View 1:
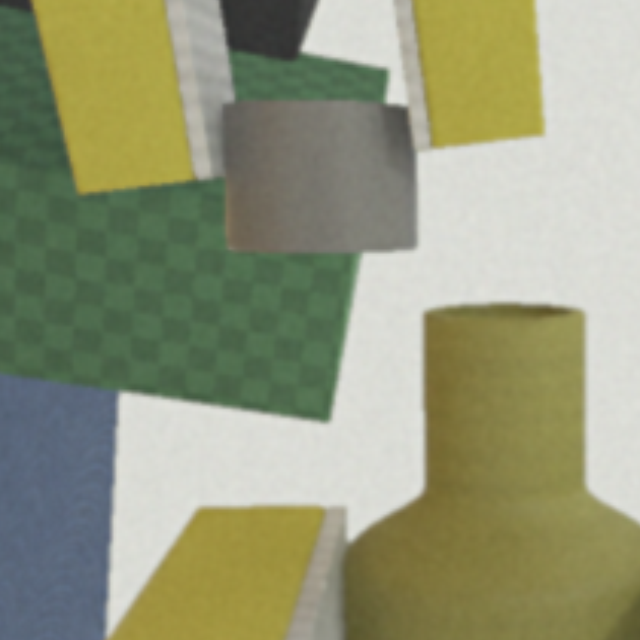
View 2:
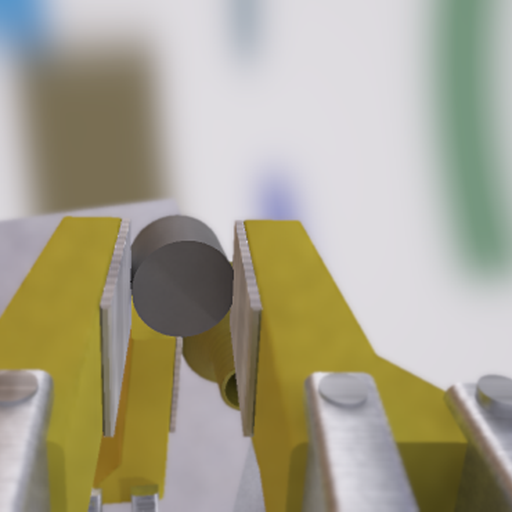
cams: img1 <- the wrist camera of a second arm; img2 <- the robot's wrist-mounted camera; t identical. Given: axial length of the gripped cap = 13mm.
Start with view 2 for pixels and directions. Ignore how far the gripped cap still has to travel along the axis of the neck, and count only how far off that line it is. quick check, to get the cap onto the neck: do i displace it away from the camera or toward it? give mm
away from the camera, 34.1 mm

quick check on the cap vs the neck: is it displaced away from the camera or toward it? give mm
toward the camera, 34.1 mm

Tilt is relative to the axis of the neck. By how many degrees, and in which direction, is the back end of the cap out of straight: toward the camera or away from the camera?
2°, toward the camera

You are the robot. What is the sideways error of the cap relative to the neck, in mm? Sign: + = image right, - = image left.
-6.1 mm

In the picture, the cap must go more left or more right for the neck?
More right
